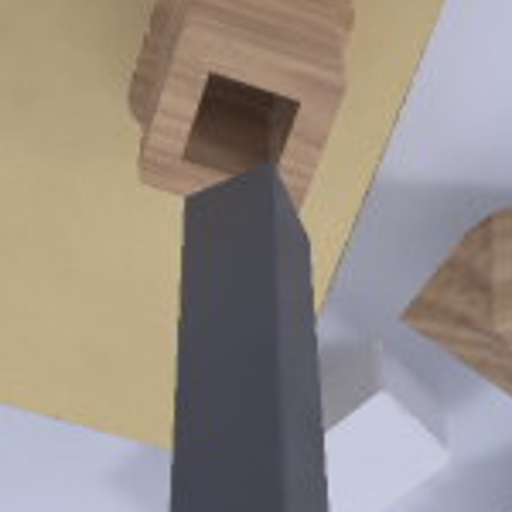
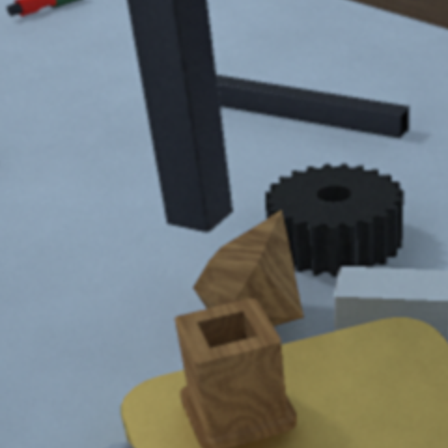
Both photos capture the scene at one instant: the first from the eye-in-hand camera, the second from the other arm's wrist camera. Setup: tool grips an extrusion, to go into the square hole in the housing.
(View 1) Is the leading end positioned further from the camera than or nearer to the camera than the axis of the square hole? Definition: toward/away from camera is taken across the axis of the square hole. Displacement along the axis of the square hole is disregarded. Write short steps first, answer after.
View 1: leading end at (247, 222), square hole at (240, 130)
View 2: leading end at (200, 217), square hole at (226, 329)
Let g be the gap along the axis, d the offset away from view 1's camera, and s the offset to the right in view 1
s ≈ 0.6 mm
In view 1 it looks 8.8 mm out along the axis: 0.39 g + 0.92 d = 8.8
In view 2 it looks 22.5 mm out along the axis: 0.83 g + 0.29 d + 0.48 s = 22.5
Solving: g = 27.5 mm, d = -2.1 mm
Answer: nearer
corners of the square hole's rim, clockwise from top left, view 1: (209, 71), (301, 101), (270, 187), (180, 159)
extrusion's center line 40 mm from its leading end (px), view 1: (250, 433)
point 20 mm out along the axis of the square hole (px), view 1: (241, 208)
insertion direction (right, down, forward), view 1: [-0.02, -0.64, 0.77]
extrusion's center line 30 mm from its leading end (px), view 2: (176, 61)
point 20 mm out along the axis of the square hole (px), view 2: (215, 248)
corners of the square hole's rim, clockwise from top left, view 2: (196, 322), (243, 310), (257, 336), (209, 348)
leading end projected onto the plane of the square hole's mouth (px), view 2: (217, 331)
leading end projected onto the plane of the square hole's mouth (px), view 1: (245, 113)

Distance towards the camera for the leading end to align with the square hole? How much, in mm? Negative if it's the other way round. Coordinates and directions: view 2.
-0.5
